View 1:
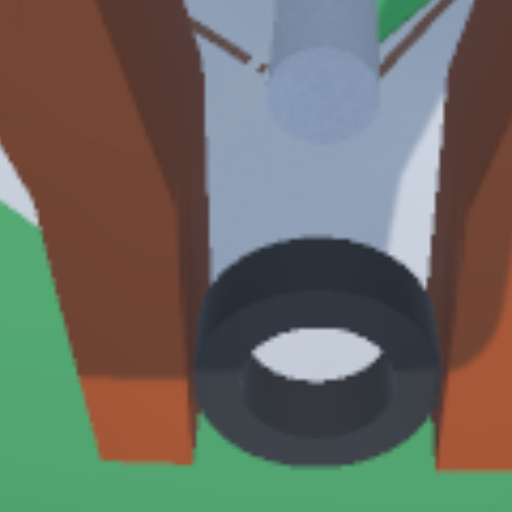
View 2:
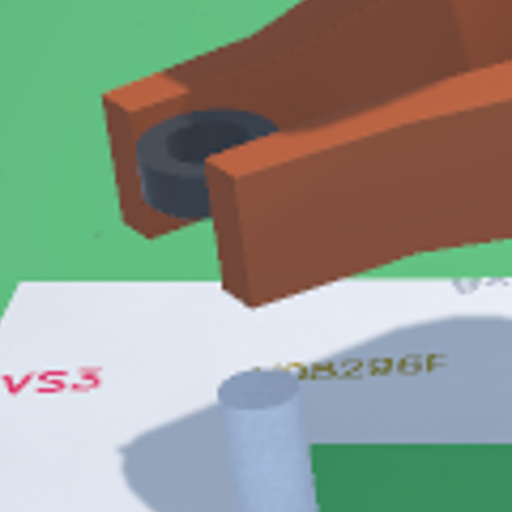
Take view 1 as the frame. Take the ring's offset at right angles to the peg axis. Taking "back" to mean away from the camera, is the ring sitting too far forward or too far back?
too far back
